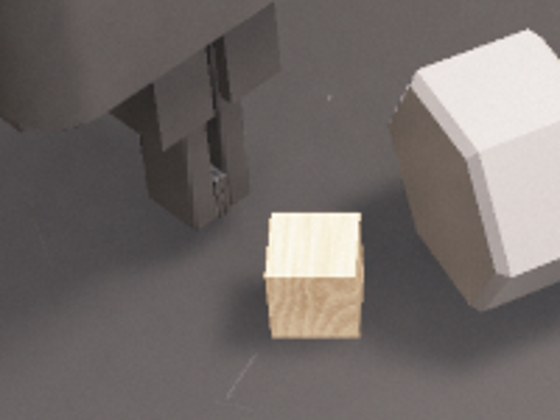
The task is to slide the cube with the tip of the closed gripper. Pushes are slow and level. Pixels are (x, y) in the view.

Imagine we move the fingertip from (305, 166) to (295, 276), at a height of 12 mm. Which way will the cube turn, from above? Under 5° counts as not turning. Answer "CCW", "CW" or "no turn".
CCW
